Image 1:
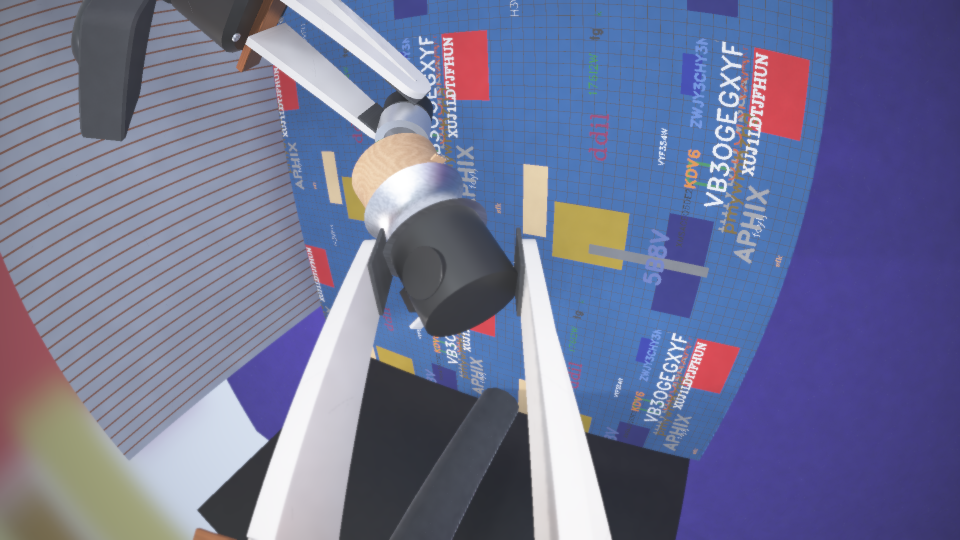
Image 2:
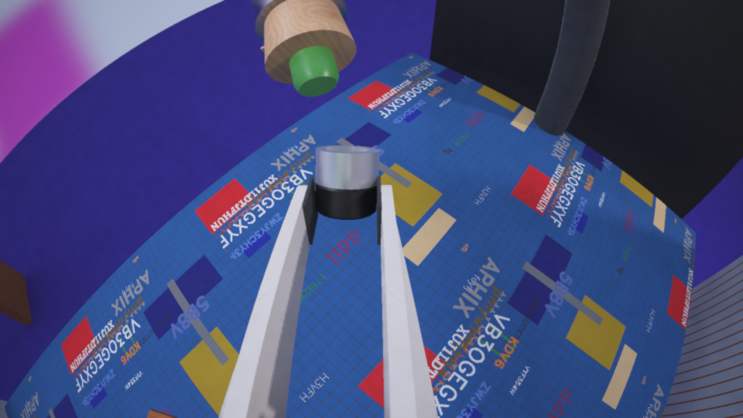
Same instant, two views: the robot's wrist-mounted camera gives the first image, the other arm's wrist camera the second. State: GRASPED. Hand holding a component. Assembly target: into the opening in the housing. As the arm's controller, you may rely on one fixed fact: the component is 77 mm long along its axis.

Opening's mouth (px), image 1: [401, 141]
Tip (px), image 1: [384, 151]
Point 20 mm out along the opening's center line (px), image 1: [395, 171]
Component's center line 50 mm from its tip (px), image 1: [436, 240]
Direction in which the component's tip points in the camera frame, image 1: [-0.48, -0.76, 0.44]
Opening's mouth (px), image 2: [347, 149]
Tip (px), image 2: [318, 86]
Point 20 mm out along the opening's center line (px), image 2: [350, 99]
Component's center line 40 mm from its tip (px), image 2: [299, 9]
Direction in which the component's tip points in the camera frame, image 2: [0.27, 0.96, -0.08]
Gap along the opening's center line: 0.024 m
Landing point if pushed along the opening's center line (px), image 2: [316, 151]
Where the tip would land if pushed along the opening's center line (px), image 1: [393, 115]
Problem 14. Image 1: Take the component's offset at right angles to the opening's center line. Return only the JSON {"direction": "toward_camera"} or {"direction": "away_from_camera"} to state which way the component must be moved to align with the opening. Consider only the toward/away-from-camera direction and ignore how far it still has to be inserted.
{"direction": "away_from_camera"}
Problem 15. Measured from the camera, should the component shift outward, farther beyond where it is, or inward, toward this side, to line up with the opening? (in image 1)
Outward
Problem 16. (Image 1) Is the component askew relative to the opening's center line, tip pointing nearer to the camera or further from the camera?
Further
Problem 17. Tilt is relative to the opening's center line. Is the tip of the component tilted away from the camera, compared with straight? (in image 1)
Yes
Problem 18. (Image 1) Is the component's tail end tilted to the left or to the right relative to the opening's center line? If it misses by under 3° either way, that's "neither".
Right
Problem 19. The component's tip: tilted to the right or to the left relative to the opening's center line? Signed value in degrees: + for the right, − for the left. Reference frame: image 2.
15.6
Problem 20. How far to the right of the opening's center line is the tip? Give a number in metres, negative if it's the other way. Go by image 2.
-0.012
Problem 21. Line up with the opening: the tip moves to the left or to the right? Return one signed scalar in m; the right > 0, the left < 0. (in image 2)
0.012
